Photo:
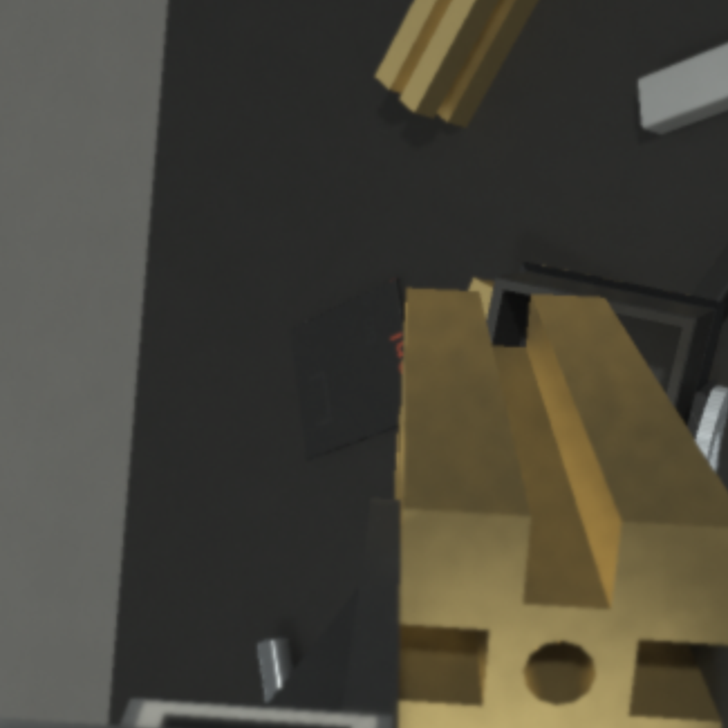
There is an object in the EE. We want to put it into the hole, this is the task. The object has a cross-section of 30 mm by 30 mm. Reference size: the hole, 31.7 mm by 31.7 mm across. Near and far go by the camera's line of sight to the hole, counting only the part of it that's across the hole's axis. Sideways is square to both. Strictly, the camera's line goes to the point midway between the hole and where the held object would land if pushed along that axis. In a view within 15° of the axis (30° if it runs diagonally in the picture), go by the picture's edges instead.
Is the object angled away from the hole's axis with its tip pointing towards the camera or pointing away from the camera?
away
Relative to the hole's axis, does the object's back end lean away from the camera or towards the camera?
towards
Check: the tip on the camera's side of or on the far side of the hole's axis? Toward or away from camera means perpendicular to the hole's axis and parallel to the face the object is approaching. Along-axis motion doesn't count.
far side
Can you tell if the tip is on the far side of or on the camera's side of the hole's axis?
far side
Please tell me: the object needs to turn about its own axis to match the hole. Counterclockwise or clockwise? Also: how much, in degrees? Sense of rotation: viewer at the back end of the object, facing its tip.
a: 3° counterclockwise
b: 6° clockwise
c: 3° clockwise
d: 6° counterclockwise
b
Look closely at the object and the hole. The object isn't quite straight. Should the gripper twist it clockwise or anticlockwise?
clockwise
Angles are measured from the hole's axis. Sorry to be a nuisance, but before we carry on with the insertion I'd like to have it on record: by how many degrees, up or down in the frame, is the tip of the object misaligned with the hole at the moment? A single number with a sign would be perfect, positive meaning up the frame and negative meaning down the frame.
+16°
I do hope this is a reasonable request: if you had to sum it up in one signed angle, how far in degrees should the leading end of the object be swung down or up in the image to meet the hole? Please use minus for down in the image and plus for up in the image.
-16°
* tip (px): [497, 387]
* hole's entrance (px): [570, 396]
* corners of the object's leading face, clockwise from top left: [406, 288], [604, 297], [584, 483], [395, 472]
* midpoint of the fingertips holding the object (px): [535, 577]
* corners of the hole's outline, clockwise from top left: [503, 289], [682, 327], [639, 505], [468, 460]
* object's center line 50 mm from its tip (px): [521, 497]
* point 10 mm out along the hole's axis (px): [557, 403]
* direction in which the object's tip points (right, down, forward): [0.08, -0.33, 0.94]
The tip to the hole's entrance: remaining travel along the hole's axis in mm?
Can't tell exactly from nearly end-on: probably 21 to 47 mm. A side view would settle it.
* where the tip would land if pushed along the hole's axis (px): [545, 368]
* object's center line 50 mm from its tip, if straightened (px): [383, 432]
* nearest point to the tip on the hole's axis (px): [525, 419]
